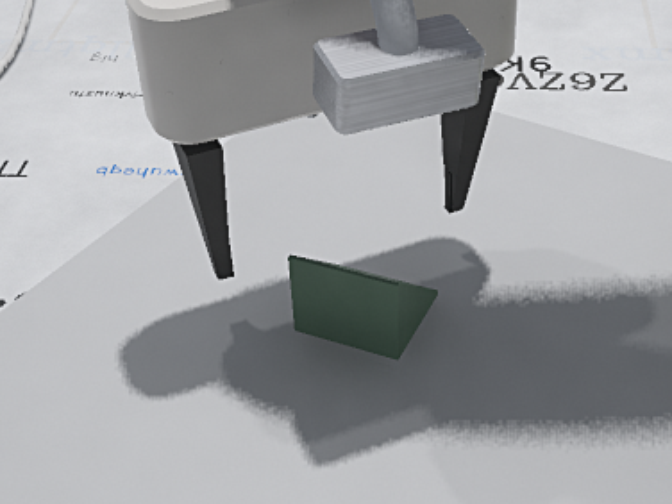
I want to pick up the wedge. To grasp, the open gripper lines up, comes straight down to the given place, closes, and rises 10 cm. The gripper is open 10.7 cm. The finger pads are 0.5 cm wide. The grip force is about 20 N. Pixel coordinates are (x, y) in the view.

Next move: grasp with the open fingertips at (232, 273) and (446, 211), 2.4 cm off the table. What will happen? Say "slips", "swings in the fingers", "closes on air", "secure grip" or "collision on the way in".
closes on air
